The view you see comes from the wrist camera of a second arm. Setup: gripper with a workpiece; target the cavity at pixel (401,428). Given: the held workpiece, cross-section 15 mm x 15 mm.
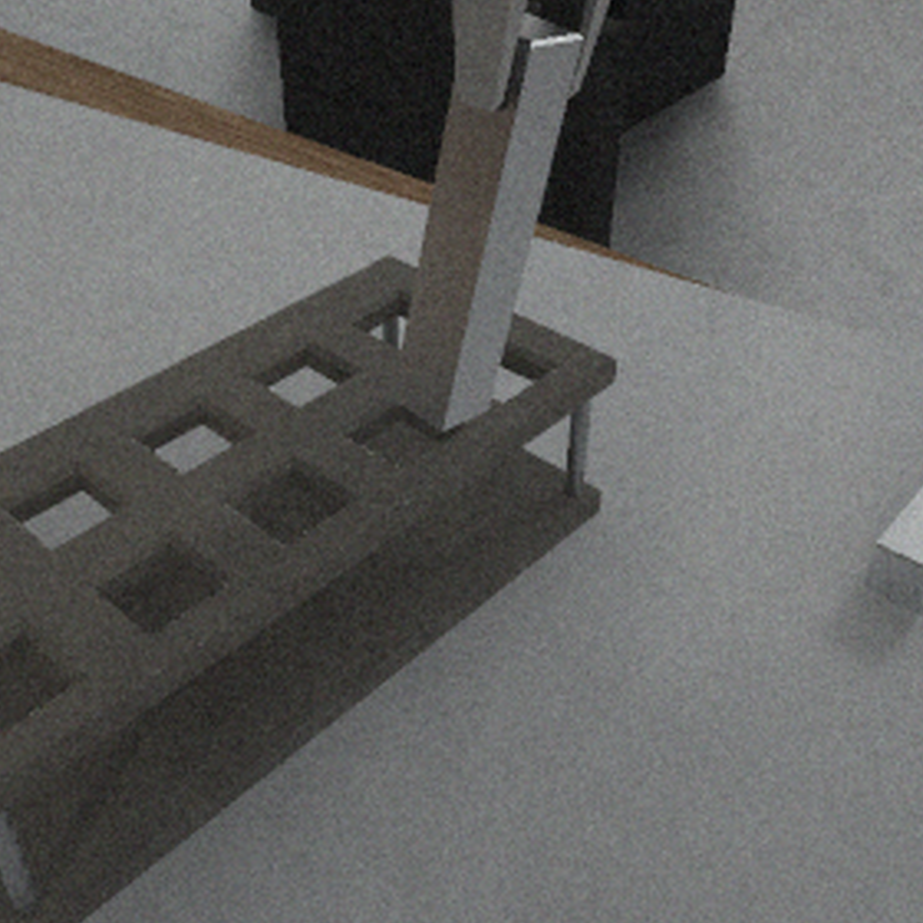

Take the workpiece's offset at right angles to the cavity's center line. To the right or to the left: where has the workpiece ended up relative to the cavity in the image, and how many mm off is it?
To the right, 8.7 mm
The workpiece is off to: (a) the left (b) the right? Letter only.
b
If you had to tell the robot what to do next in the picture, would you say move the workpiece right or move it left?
I'd say move it left.
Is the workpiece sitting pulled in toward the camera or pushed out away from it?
Pulled in toward the camera, 9.8 mm.
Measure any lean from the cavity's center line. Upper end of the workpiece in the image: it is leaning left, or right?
right
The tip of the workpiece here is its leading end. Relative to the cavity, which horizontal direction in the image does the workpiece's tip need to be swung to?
Right
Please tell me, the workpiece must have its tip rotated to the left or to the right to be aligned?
To the right.
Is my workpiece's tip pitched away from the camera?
No.
